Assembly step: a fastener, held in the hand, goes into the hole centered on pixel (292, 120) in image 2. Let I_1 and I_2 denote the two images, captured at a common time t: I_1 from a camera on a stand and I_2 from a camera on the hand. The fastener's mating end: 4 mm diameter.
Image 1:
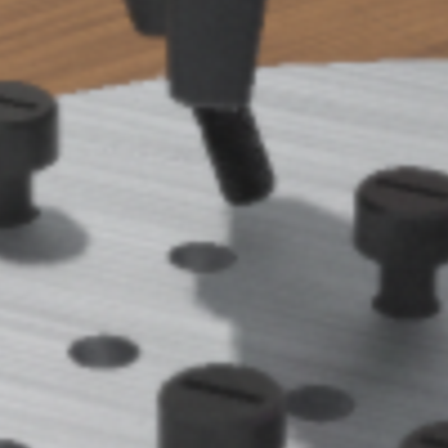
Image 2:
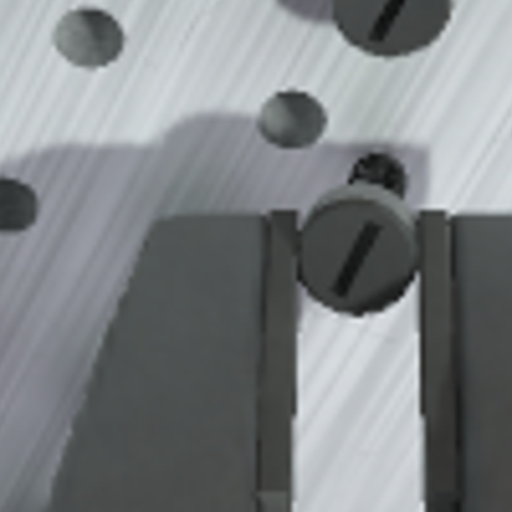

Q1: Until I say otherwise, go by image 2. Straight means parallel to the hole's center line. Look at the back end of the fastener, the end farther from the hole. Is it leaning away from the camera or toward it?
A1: Toward it
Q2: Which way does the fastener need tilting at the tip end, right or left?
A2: Left
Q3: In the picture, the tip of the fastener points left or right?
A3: right
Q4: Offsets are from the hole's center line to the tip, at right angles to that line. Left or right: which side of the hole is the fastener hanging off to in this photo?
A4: right
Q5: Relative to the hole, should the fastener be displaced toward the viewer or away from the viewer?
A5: Toward the viewer
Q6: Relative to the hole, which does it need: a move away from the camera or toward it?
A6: toward
